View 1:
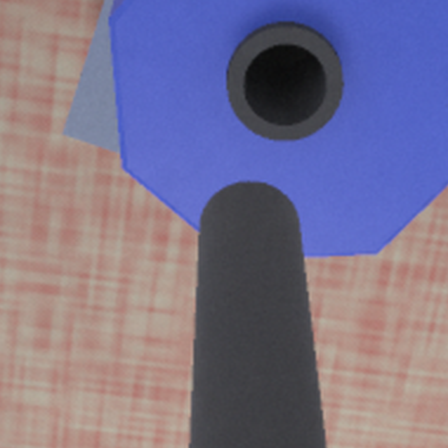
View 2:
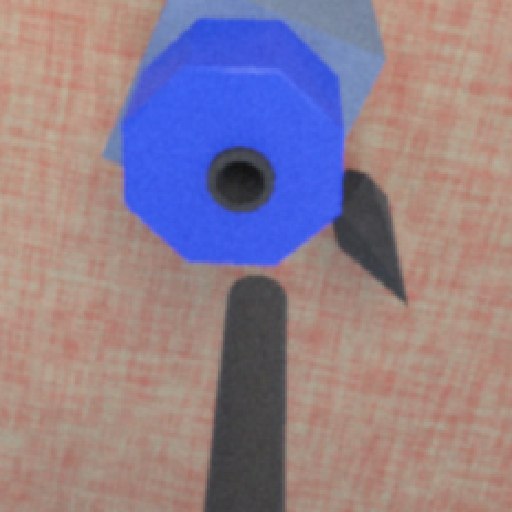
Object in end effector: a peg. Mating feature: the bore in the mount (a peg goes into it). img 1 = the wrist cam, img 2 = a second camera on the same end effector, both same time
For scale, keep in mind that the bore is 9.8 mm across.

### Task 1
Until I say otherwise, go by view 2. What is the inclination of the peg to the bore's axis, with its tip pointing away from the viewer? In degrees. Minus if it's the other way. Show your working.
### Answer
If it were straight, the peg would be seen about 37° from end-on
It's seen about 37° from end-on
Its tail end leans 37 - 37 = 0°
So: 0
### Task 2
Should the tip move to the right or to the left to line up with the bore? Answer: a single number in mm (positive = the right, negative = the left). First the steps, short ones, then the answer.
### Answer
Tip at (257, 300), bore at (240, 182)
Gap along the axis ≈ 38.1 mm
Pushed straight in, it lands at (264, 175)
Its miss has a component of 23.7 px to the right
Scale that way ≈ 5.08 px/mm
Offset = 23.7 / 5.08 = 4.7 mm
So: -4.7
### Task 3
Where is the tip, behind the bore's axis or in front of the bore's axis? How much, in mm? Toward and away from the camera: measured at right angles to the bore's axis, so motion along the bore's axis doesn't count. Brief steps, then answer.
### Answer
View 2: tip at (257, 300), bore at (240, 182)
View 1: tip at (249, 228), bore at (285, 85)
Let g be the gap along the axis, d the offset away from view 2's camera, and s the offset to the right in view 2
s ≈ 4.7 mm
In view 2 it looks 17.4 mm out along the axis: 0.51 g + 0.86 d - 0.02 s = 17.4
In view 1 it looks 12.6 mm out along the axis: 0.29 g - 0.94 d - 0.15 s = 12.6
Solving: g = 38.3 mm, d = -2.3 mm
So: 2.3 mm in front
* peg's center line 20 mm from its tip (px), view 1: (253, 324)
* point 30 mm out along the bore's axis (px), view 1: (296, 176)
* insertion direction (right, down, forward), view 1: [-0.02, -0.46, 0.89]
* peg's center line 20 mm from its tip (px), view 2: (251, 396)
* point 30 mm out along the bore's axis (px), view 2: (230, 277)
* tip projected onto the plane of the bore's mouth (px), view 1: (245, 102)
